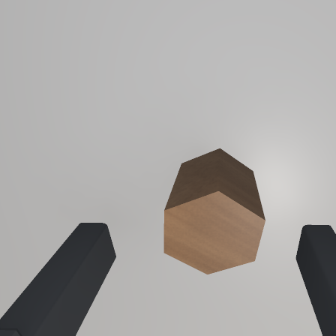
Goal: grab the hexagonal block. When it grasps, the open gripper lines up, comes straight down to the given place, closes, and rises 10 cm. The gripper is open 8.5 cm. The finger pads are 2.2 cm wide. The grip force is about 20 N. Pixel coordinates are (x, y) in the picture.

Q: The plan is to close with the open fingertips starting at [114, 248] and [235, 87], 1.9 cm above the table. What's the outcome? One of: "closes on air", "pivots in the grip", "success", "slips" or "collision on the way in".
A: slips
